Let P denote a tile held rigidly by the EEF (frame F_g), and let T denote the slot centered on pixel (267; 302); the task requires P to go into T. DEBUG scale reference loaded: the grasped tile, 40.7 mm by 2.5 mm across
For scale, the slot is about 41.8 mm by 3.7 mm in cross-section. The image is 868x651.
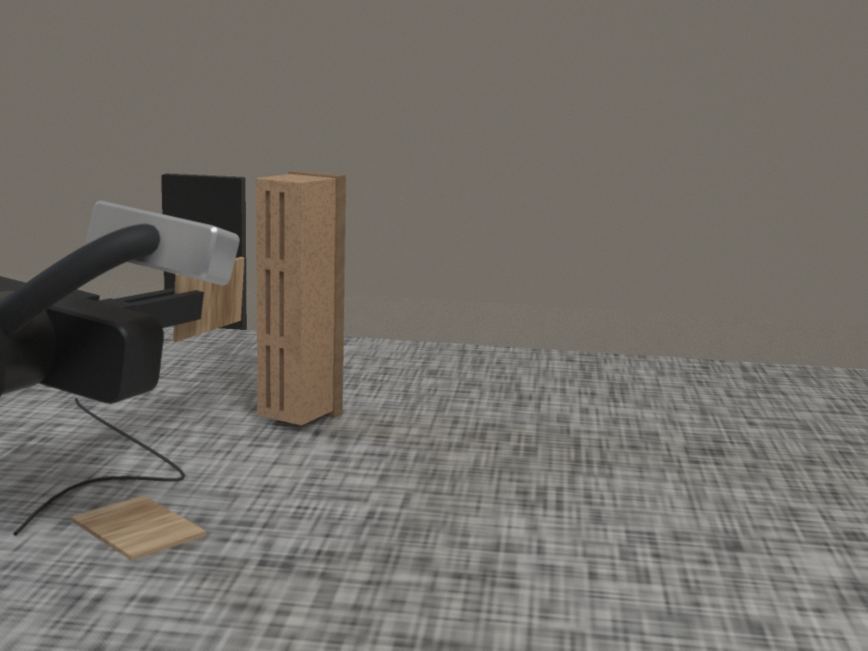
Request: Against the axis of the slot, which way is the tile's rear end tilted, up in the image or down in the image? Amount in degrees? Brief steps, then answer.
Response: Leading end at [241, 288]
30 mm back along its center line: [208, 298]
If it were straight, that would be at [209, 297]
The difference has a component of 1.3 px down in the image
At about 1.68 px/mm, that's 1.3 / 1.68 = 0.8 mm
Its rear end leans asin(0.8 / 30) = 2° that way, so its leading end points up in the image
Final answer: 2 degrees down
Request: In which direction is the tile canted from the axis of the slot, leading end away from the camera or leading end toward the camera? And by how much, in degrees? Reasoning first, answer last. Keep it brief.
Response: If it were straight, the tile would be seen about 40° from end-on
It's seen about 42° from end-on
Its rear end leans 42 - 40 = 2° away from the camera, so its leading end points toward the camera
Final answer: 2 degrees toward
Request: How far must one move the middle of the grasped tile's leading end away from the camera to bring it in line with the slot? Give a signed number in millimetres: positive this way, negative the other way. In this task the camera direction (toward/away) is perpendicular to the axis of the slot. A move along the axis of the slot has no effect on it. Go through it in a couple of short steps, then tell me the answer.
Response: Leading end at [241, 288], slot at [267, 302]
Gap along the axis ≈ 8.9 mm
Pushed straight in, it lands at [250, 286]
Its miss has a component of 12.8 px away from the camera
Scale that way ≈ 1.25 px/mm
Offset = 12.8 / 1.25 = 10.2 mm
Final answer: -10.2
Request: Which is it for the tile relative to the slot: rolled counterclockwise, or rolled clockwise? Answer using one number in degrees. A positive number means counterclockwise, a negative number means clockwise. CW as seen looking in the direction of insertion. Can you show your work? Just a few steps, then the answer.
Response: Across its leading end, its midline runs from [239, 319] to [242, 257]
Matched to the slot, that would run from [242, 320] to [240, 256]
So it's rolled about 6° clockwise
Final answer: -6
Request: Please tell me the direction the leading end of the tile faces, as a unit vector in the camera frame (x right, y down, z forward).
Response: [0.49, -0.22, 0.84]
